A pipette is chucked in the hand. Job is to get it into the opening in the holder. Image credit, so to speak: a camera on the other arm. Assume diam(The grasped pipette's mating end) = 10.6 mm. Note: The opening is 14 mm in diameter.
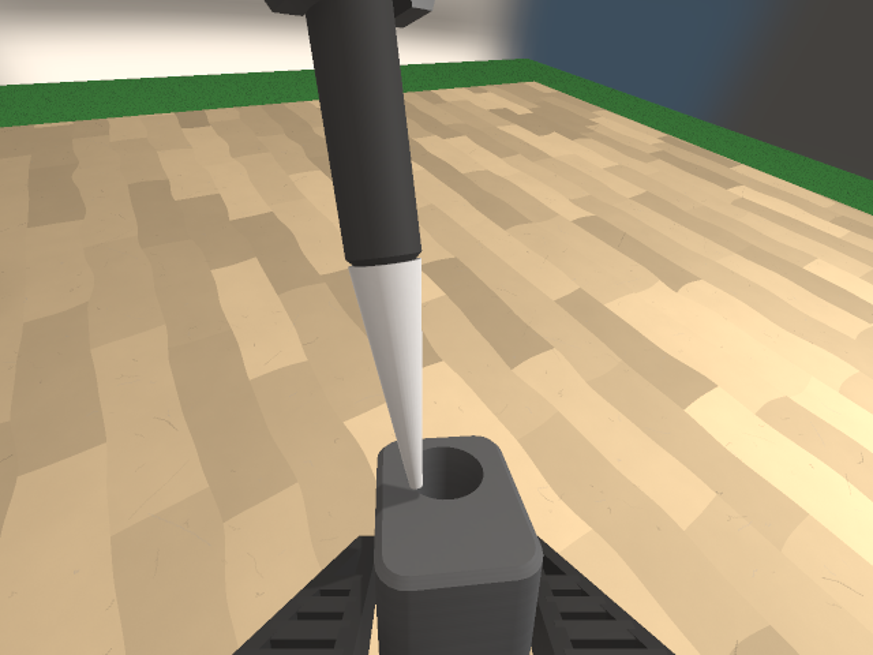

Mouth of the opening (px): (444, 470)
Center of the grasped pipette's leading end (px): (416, 485)
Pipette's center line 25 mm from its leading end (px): (395, 339)
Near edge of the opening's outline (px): (445, 499)
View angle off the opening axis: 50°
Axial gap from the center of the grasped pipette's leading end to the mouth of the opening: 1.8 mm
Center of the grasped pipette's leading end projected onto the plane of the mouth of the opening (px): (416, 494)
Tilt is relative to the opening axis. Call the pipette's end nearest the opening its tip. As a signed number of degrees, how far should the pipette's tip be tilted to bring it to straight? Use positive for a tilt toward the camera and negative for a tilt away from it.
-6°
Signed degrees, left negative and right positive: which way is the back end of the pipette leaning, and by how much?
-7°
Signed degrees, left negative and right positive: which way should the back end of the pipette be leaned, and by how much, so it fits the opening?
+7°
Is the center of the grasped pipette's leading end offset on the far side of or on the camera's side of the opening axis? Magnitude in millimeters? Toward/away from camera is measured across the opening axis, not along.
5.7 mm to the camera's side
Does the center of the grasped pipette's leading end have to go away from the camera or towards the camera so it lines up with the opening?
Away
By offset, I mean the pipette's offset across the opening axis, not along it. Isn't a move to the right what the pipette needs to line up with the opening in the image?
Yes
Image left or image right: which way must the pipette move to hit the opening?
Image right
